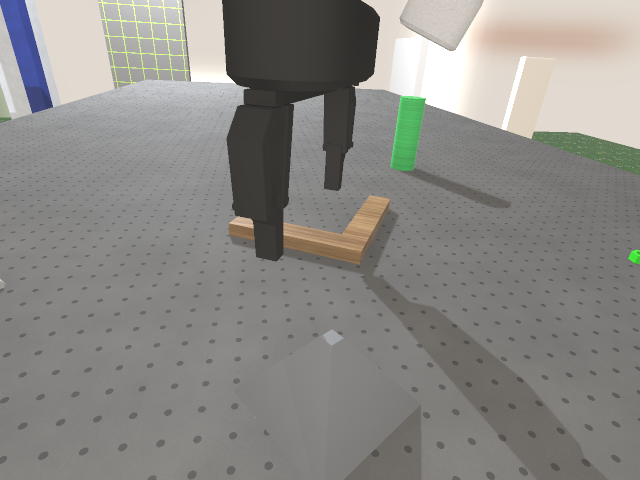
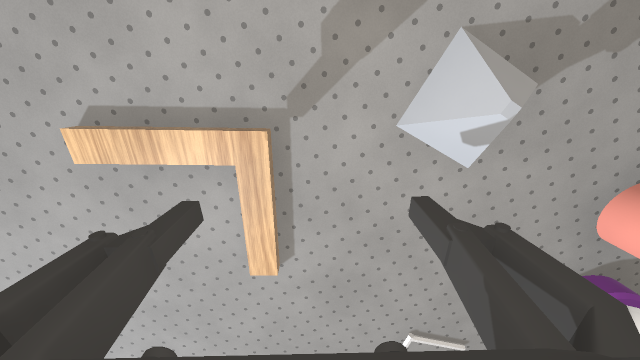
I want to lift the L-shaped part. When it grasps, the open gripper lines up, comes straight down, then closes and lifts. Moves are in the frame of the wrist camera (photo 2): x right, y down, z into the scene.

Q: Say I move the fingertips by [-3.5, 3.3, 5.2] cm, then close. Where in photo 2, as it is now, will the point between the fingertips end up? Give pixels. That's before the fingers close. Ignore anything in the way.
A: [262, 244]

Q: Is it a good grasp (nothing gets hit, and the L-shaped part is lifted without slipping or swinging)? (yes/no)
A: yes
